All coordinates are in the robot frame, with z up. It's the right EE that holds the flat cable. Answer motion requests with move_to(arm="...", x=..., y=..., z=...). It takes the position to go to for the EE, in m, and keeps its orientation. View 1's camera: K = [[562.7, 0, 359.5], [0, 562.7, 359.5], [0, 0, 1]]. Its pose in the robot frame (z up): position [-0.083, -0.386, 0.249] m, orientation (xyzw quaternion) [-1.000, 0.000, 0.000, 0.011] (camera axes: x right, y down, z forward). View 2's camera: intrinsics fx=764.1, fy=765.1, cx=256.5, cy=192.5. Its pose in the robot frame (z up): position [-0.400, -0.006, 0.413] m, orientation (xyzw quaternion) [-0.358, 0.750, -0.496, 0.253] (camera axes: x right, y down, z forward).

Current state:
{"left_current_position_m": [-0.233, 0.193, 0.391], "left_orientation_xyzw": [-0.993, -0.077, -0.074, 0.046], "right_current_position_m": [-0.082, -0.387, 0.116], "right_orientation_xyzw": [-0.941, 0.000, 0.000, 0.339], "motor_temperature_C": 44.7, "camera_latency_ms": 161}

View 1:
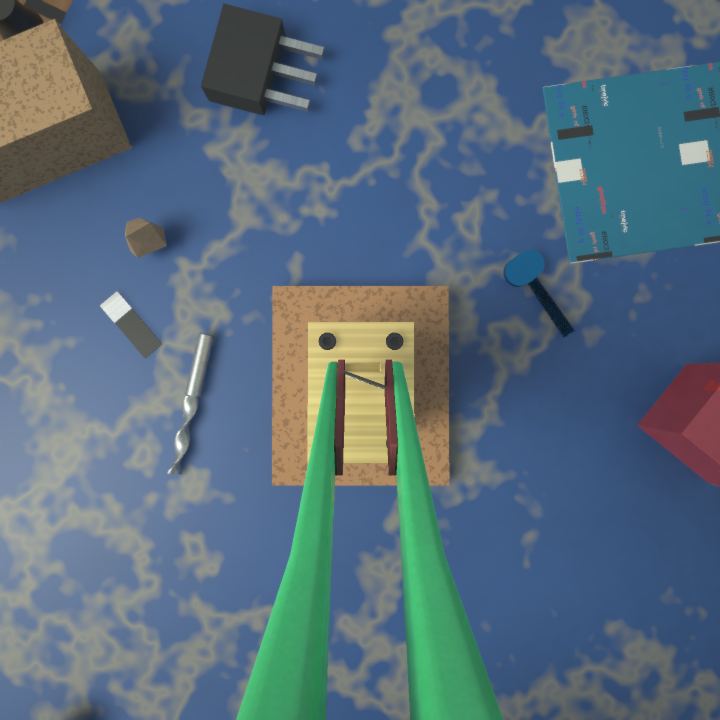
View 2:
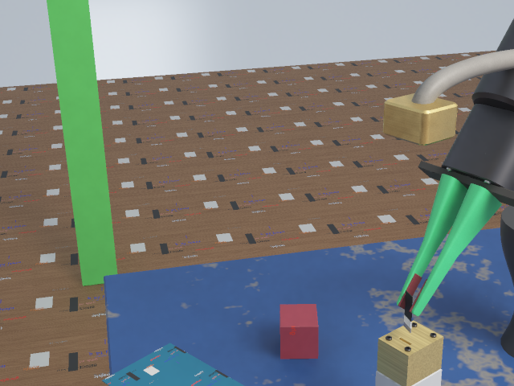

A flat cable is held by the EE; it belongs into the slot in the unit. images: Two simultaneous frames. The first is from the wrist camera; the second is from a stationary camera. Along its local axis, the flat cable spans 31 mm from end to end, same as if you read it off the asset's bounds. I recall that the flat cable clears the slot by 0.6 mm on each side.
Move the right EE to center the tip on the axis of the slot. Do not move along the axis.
move_to(arm="right", x=-0.083, y=-0.383, z=0.116)
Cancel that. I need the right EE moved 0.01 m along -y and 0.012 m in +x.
move_to(arm="right", x=-0.070, y=-0.397, z=0.116)
